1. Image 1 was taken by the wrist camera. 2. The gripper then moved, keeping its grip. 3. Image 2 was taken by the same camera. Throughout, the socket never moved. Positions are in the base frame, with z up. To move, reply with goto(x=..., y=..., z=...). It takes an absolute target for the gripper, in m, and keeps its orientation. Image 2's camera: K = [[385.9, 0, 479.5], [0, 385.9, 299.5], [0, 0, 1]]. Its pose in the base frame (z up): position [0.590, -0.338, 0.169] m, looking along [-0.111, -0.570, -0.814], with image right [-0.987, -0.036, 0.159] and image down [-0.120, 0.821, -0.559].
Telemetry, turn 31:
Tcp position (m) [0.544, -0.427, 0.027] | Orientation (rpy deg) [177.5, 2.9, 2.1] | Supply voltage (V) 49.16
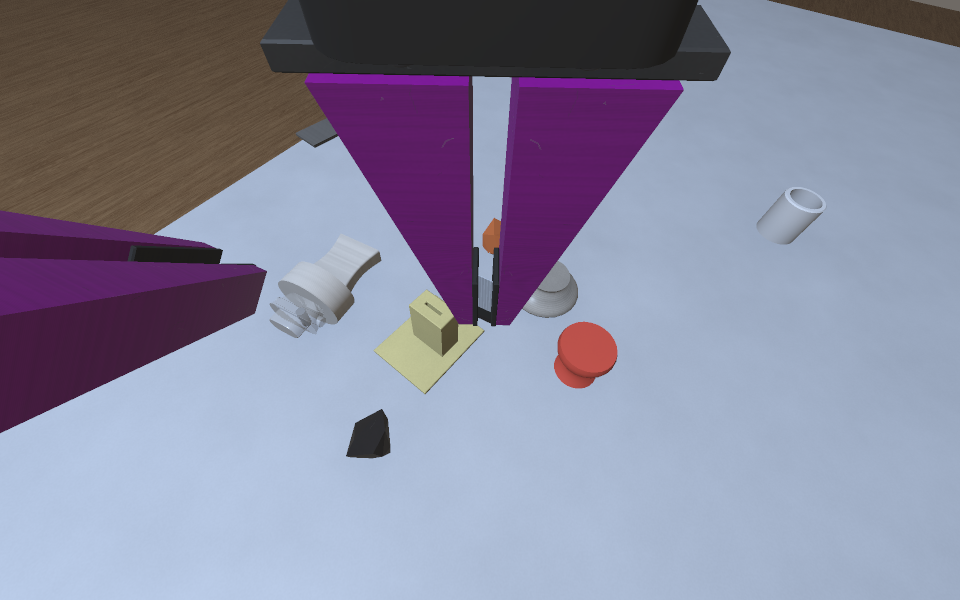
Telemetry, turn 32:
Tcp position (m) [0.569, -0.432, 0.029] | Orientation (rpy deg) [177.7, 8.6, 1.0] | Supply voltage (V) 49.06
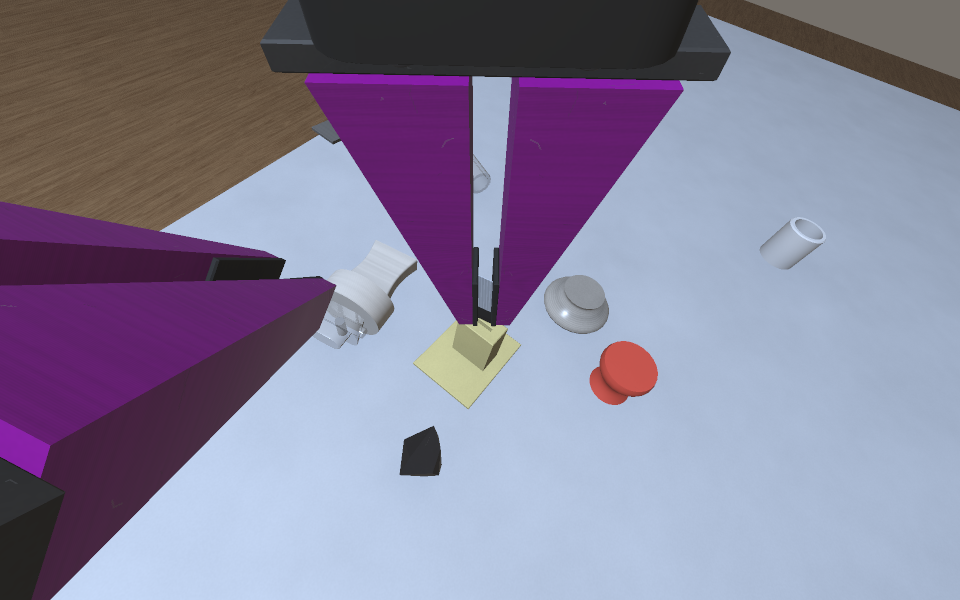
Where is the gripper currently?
[0.569, -0.432, 0.029]

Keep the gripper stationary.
goto(x=0.569, y=-0.432, z=0.029)

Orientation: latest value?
[177.7, 8.6, 1.0]
